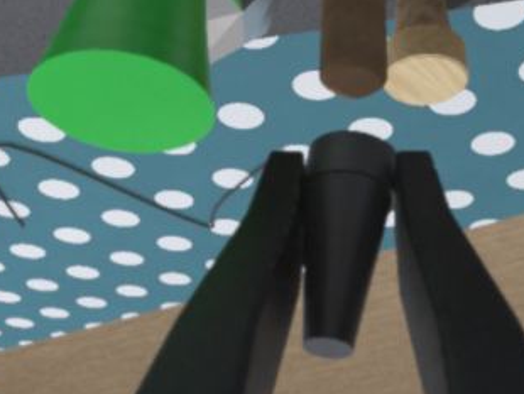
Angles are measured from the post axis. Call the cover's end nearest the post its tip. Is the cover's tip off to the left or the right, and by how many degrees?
The right, 6.2°

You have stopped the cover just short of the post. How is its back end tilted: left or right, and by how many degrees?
Left, 6.2°

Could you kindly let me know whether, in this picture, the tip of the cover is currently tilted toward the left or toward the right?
The tip is tilted toward the right.

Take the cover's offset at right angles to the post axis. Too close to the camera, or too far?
Too far.

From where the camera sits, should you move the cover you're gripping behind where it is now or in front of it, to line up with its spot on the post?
In front

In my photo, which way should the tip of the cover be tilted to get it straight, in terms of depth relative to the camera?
Toward the camera
